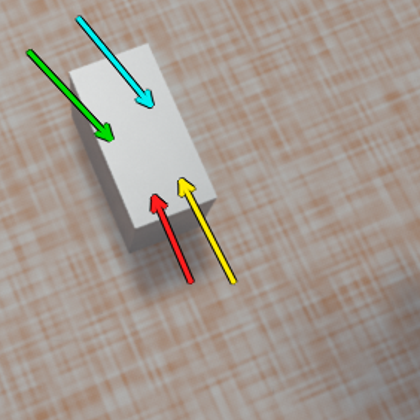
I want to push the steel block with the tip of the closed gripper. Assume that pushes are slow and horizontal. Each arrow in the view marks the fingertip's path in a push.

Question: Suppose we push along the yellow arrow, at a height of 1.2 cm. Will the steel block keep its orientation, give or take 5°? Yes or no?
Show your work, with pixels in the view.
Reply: The push goes from [233, 281] to [181, 181].
In the view, it goes mostly up.
The center of mass is at [137, 153].
The push's line passes right of the center of mass.
Pushing up, right of the center of mass, turns it counterclockwise.
Answer: No
